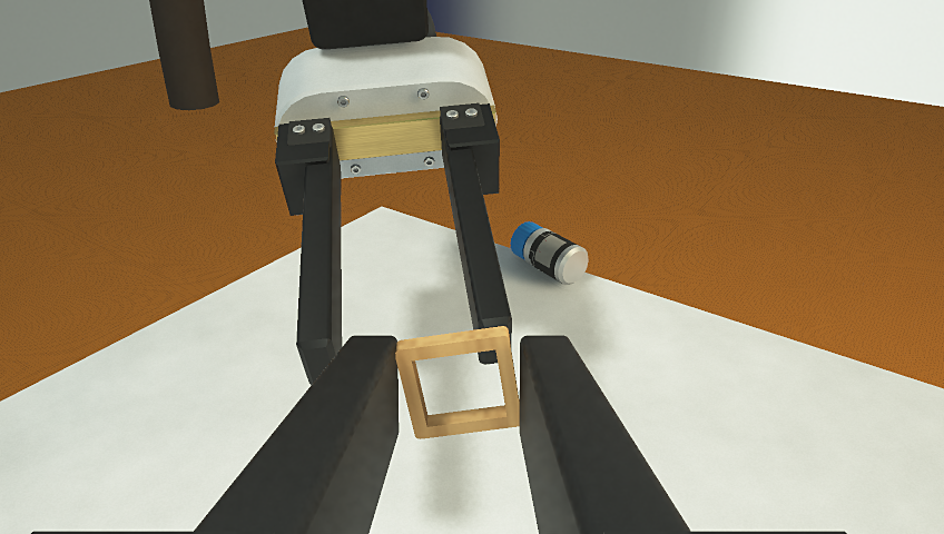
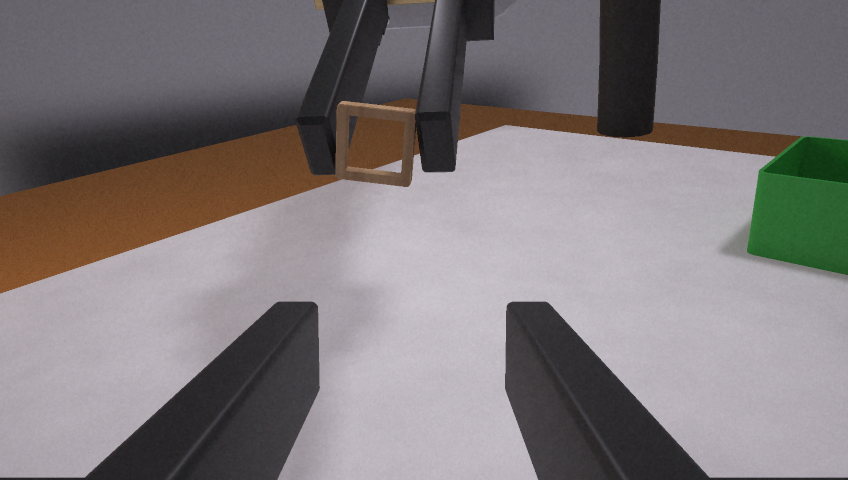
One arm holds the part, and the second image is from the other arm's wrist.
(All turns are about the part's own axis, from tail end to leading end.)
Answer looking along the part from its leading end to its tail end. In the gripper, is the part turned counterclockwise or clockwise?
clockwise
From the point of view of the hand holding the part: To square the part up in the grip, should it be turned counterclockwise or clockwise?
clockwise
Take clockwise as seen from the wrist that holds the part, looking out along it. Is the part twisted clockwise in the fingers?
no
